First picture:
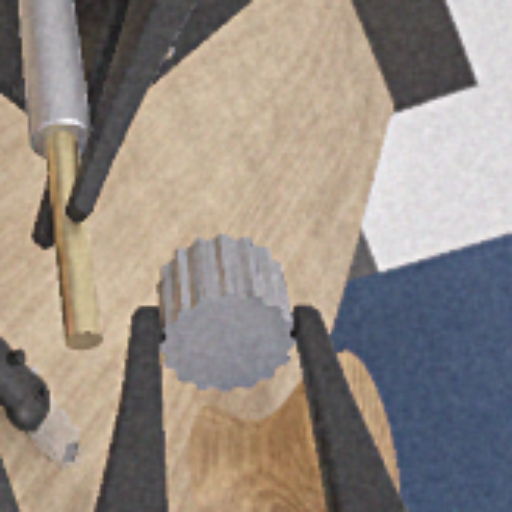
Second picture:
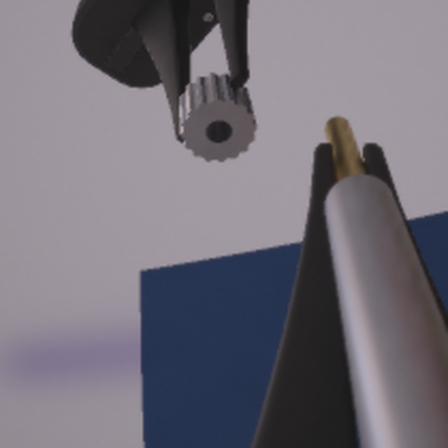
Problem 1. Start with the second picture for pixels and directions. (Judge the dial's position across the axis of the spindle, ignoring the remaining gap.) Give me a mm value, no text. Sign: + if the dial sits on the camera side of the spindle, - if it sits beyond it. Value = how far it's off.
-2.3
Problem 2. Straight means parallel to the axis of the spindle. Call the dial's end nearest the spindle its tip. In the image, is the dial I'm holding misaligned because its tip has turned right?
Yes
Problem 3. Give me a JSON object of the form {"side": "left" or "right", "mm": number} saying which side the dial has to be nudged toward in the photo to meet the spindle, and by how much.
{"side": "right", "mm": 32.5}
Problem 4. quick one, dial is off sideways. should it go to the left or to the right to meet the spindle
to the right
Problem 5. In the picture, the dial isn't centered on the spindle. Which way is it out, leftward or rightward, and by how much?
Leftward, 32.5 mm
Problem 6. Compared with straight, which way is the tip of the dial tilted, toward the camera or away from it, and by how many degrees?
Away from the camera, 17°
